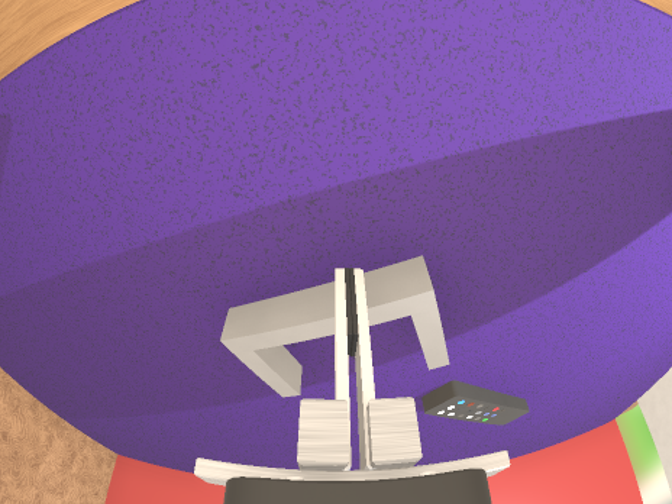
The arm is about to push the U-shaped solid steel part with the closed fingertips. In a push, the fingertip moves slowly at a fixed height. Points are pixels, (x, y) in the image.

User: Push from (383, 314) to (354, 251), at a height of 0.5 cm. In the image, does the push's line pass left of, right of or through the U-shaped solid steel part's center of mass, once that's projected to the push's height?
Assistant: Right of it

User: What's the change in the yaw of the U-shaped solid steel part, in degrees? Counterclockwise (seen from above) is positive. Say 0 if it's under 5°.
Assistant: 27
